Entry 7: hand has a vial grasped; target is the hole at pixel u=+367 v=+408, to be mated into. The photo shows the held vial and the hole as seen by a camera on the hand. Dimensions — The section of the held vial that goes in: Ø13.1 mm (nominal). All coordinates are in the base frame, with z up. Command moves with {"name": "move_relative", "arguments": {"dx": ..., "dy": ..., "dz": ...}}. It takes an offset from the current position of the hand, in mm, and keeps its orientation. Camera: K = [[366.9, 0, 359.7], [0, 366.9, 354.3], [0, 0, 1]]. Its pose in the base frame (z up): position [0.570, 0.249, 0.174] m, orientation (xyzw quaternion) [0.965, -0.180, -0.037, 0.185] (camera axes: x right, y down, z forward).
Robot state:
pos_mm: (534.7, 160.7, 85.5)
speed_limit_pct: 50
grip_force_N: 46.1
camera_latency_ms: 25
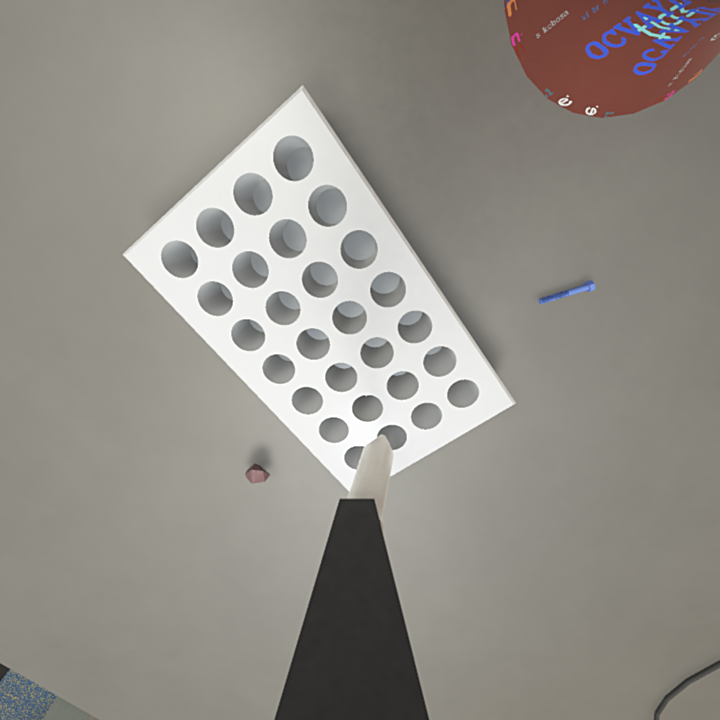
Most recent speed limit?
50%
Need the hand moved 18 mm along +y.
{"name": "move_relative", "arguments": {"dx": 0.0, "dy": 18.0, "dz": 0.0}}
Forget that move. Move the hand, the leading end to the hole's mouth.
{"name": "move_relative", "arguments": {"dx": -2.7, "dy": 11.5, "dz": -8.5}}
